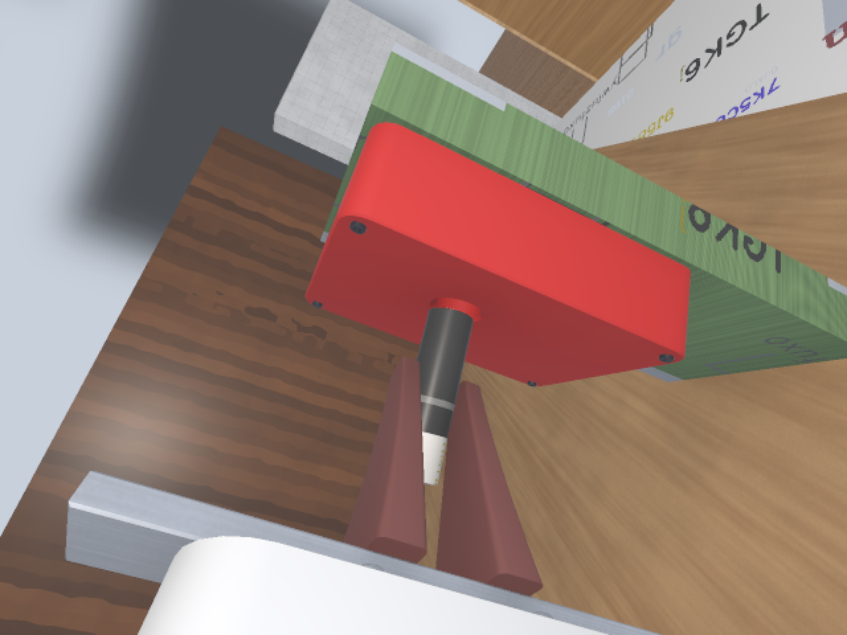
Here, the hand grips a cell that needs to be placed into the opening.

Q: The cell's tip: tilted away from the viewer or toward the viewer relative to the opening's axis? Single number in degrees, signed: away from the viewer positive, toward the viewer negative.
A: -4
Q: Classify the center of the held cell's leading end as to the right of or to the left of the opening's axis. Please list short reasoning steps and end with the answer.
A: Tip at [451, 314], opening at [456, 310]
Gap along the axis ≈ 2.4 mm
Pushed straight in, it lands at [453, 308]
Its miss has a component of 4.2 px to the left
Scale that way ≈ 3.18 px/mm
Offset = 4.2 / 3.18 = 1.3 mm
So: Left
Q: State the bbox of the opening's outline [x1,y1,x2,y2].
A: [433, 299, 480, 320]
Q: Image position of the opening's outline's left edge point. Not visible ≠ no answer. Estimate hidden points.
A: [433, 304]
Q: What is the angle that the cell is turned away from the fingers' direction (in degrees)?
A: 39 degrees
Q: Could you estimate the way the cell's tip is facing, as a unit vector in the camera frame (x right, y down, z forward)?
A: [0.23, -0.94, 0.26]
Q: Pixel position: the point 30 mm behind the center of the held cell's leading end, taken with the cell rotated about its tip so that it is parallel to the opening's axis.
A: [426, 408]
